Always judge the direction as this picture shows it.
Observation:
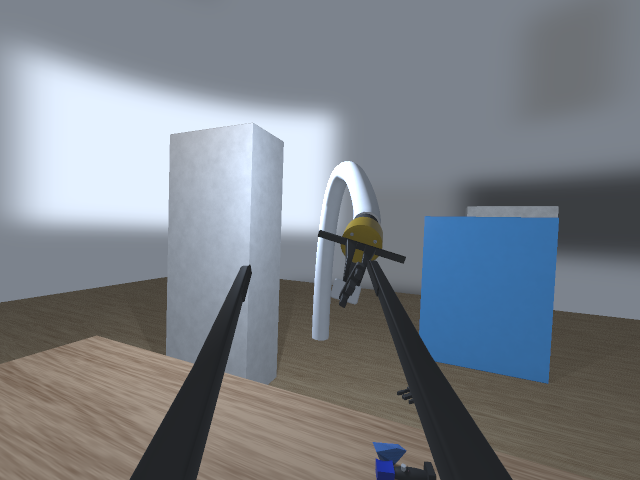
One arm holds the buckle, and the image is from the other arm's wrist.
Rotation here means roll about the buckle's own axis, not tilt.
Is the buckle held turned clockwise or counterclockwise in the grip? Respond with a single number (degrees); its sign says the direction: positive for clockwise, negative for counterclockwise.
11
